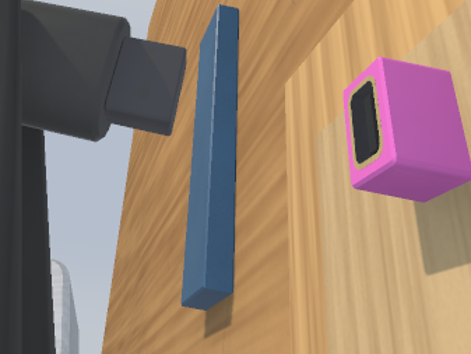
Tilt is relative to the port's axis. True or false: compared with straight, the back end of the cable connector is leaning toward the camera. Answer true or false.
false
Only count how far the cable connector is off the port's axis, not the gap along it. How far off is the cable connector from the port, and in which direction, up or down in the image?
1 mm down
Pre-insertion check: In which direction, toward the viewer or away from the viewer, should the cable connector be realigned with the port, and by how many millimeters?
Away from the viewer, 7 mm
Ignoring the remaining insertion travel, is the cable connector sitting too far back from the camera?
No.
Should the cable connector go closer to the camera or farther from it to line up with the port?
Farther
